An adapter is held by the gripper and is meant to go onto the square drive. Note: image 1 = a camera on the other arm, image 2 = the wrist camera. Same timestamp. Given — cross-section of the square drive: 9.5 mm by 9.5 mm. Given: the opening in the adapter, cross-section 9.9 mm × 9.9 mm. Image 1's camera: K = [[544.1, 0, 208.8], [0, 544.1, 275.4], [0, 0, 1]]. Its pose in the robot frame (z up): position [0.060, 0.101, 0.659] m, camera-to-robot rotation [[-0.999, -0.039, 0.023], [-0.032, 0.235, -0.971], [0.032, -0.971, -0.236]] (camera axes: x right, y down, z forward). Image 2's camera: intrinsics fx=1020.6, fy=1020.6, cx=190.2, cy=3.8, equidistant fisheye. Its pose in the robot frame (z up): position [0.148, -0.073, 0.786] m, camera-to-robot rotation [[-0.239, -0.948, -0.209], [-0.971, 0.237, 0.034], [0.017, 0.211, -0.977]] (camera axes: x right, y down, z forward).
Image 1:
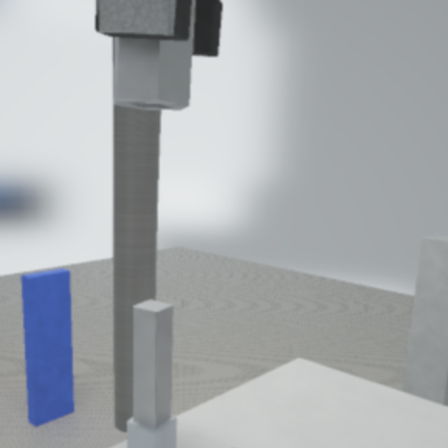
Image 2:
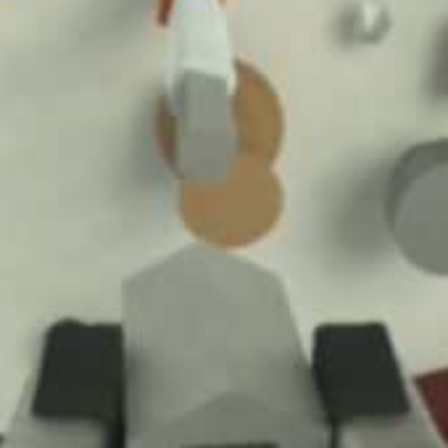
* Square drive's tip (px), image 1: (153, 305)
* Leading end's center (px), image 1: (150, 105)
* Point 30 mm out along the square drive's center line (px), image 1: (154, 210)
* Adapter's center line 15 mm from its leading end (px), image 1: (153, 50)
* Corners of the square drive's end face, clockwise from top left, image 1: (132, 306), (150, 299), (174, 304), (156, 311)
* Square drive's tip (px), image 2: (207, 155)
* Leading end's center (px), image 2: (200, 316)
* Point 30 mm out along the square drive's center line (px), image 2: (213, 222)
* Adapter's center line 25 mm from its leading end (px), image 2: (219, 430)
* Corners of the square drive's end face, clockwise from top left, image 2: (188, 126), (238, 138), (225, 184), (175, 172)
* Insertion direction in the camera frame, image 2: [-0.02, -0.21, 0.98]
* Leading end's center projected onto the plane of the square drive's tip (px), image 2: (192, 155)
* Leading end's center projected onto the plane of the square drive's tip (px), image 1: (149, 307)

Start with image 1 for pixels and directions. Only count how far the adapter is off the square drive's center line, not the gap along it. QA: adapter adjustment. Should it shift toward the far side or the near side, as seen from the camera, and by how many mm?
Far side, 2.5 mm

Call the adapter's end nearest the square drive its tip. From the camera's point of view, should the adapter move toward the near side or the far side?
Toward the far side.

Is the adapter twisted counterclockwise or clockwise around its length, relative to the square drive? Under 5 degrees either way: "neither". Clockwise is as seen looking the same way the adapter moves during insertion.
Counterclockwise
